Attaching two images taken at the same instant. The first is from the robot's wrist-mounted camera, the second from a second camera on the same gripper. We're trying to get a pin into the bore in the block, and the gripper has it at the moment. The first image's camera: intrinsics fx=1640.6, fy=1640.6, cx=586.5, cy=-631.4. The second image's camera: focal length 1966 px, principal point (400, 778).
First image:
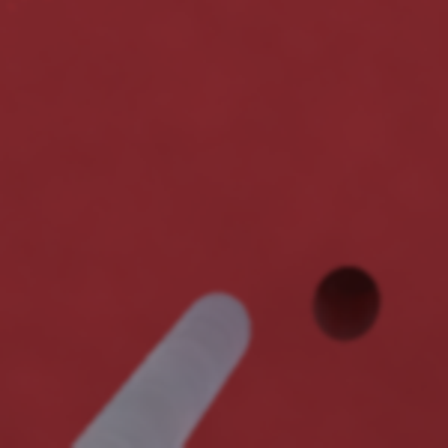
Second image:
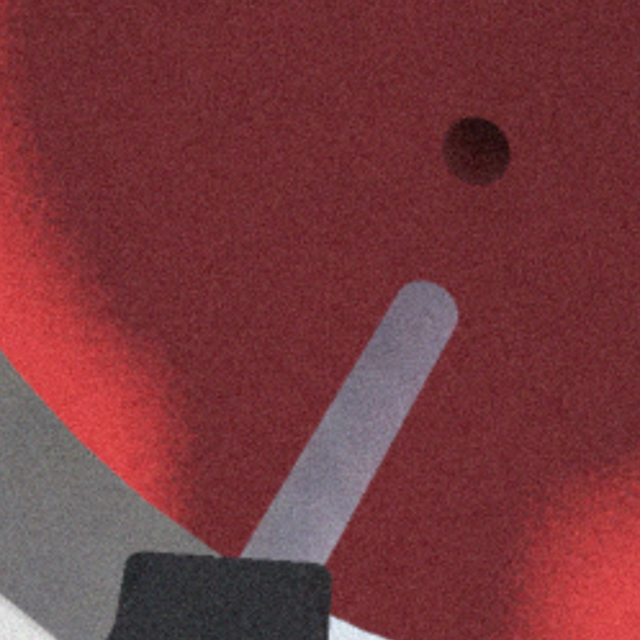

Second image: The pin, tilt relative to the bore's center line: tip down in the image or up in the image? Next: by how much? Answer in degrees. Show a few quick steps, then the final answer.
Tip at (426, 310)
20 mm back along its center line: (335, 469)
If it were straight, that would be at (337, 452)
The difference has a component of 17.4 px down in the image
At about 13.53 px/mm, that's 17.4 / 13.53 = 1.3 mm
Its tail end leans asin(1.3 / 20) = 4° that way, so its tip points up in the image
So: 4° up
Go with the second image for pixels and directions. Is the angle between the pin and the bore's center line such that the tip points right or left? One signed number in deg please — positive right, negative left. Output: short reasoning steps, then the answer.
Tip at (426, 310)
20 mm back along its center line: (335, 469)
If it were straight, that would be at (337, 452)
The difference has a component of 2.6 px left
At about 15.05 px/mm, that's 2.6 / 15.05 = 0.2 mm
Its tail end leans asin(0.2 / 20) = 1° that way, so its tip points right
So: 1
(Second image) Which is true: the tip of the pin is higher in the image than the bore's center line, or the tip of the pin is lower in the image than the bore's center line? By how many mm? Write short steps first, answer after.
Tip at (426, 310), bore at (476, 151)
Gap along the axis ≈ 8.7 mm
Pushed straight in, it lands at (459, 258)
Its miss has a component of 108.5 px down in the image
Scale that way ≈ 13.03 px/mm
Offset = 108.5 / 13.03 = 8.3 mm
So: 8.3 mm lower
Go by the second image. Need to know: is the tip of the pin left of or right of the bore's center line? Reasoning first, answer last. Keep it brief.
Tip at (426, 310), bore at (476, 151)
Gap along the axis ≈ 8.7 mm
Pushed straight in, it lands at (459, 258)
Its miss has a component of 14.3 px left
Scale that way ≈ 13.35 px/mm
Offset = 14.3 / 13.35 = 1.1 mm
So: Left
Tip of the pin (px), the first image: (215, 332)
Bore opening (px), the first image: (346, 303)
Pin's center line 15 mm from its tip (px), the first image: (164, 399)
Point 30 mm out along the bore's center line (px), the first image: (313, 438)
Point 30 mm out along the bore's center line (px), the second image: (344, 346)
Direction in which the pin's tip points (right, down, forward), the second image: [0.30, -0.67, 0.68]
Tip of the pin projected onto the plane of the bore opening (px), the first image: (232, 299)
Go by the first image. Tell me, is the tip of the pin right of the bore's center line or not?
No
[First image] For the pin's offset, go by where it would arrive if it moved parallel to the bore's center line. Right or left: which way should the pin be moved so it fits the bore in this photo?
right
